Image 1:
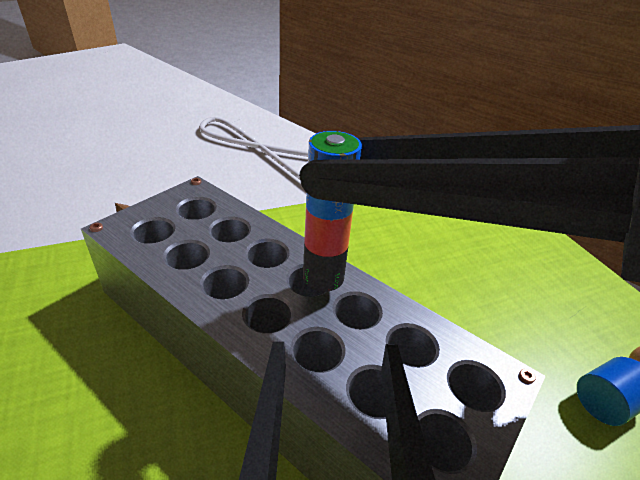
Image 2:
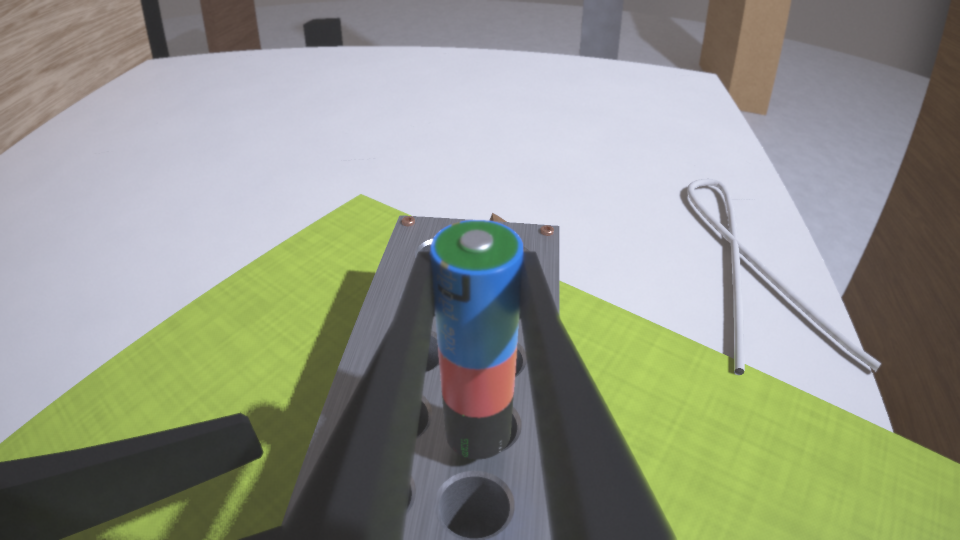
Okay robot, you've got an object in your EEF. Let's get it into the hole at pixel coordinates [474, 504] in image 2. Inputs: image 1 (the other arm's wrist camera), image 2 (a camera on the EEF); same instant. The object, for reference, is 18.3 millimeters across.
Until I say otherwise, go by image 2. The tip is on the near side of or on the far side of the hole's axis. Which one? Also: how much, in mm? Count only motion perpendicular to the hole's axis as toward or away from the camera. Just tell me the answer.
Far side, 18.8 mm
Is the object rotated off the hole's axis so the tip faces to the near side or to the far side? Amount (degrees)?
Near side, 1°
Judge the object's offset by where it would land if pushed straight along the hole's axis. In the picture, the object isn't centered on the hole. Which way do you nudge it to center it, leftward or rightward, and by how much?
Leftward, 1.0 mm
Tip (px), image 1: (323, 277)
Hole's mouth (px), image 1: (357, 309)
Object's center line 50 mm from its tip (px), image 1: (331, 179)
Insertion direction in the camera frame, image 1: [-0.07, 0.77, 0.63]
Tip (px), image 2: (478, 432)
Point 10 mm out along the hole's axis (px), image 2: (474, 488)
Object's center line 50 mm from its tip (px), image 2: (477, 300)
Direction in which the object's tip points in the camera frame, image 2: [0.01, 0.78, 0.63]
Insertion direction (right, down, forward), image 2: [0.00, 0.77, 0.63]
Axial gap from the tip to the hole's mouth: 8.0 mm
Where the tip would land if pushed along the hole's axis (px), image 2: (478, 447)
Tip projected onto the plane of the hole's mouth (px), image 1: (322, 289)
